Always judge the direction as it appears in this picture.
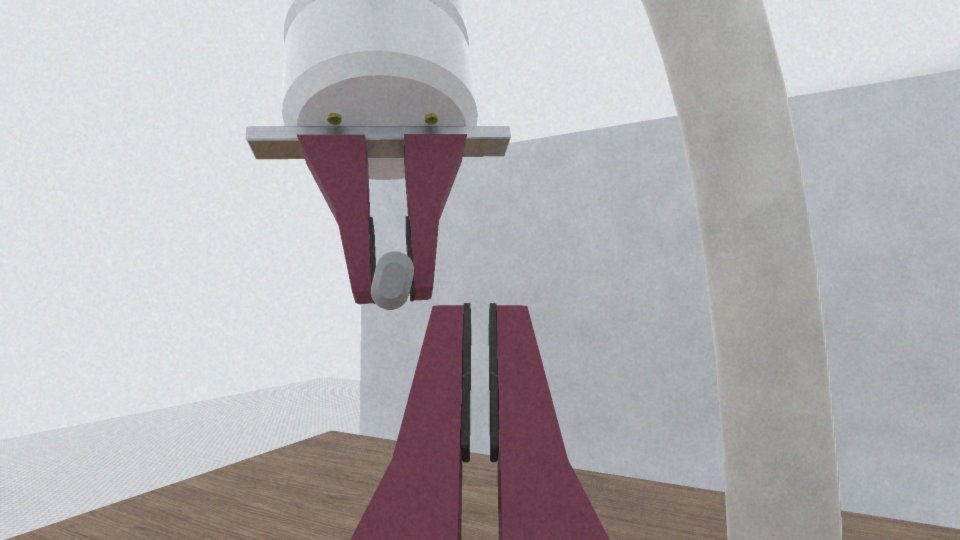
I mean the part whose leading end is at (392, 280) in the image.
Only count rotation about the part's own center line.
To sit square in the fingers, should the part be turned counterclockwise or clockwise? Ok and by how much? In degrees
Counterclockwise, 16.1 degrees
